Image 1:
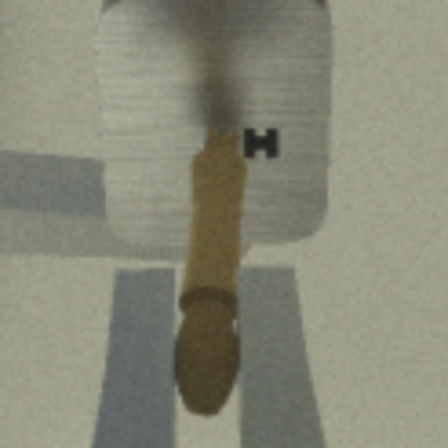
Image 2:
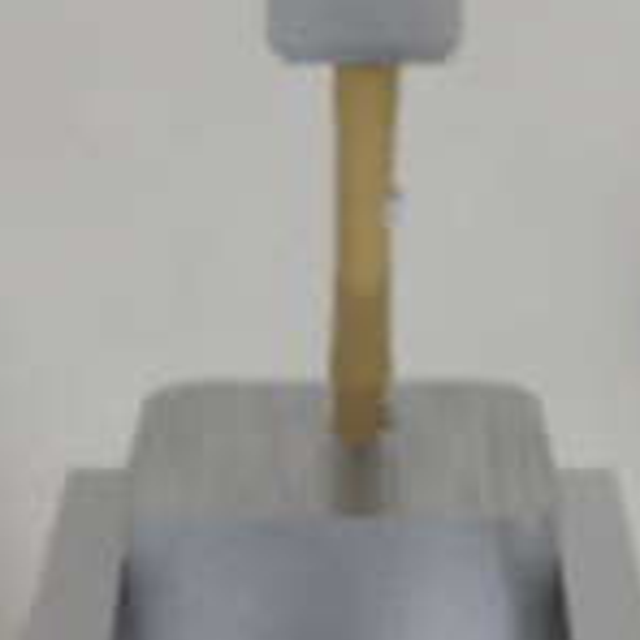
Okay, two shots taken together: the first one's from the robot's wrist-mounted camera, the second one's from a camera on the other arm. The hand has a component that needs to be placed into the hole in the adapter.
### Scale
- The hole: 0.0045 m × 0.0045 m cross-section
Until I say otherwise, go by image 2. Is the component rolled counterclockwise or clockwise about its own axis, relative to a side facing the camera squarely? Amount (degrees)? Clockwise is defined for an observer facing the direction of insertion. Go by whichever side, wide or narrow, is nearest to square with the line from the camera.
Hard to tell from this view: probably between 16° clockwise and 27° counterclockwise. A closer look or another angle would help.
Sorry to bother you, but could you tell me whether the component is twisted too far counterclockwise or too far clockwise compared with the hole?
Clockwise
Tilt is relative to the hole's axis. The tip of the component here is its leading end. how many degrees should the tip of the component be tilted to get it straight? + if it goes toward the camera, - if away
+3°
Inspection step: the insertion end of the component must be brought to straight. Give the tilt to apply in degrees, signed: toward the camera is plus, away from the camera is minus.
3°
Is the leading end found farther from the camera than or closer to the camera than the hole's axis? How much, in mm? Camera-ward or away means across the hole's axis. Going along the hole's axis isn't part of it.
closer, 5.1 mm
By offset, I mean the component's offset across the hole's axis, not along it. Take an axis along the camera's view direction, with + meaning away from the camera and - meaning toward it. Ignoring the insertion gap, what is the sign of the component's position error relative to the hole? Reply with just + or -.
-
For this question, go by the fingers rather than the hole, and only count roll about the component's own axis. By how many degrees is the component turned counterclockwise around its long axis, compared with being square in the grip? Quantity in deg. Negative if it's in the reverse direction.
-10
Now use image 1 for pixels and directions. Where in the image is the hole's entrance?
(261, 143)
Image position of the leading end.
(221, 139)
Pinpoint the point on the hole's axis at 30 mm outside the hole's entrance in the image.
(272, 284)
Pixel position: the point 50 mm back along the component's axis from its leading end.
(203, 403)
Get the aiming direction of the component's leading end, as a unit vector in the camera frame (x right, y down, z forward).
[0.03, -0.60, 0.80]
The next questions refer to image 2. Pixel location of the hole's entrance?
(369, 417)
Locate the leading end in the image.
(359, 437)
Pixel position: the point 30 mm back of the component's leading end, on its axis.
(366, 108)
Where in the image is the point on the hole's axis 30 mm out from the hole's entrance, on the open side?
(371, 90)
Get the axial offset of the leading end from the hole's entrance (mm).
0.3 mm
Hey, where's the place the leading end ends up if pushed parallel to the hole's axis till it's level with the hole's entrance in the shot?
(359, 440)
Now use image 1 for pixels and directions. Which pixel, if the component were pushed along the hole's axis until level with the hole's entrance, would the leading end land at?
(221, 138)
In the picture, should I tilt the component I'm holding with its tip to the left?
Yes
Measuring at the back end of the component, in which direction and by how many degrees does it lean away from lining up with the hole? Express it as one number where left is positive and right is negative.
+3°
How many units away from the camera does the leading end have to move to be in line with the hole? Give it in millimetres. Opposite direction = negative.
1.2
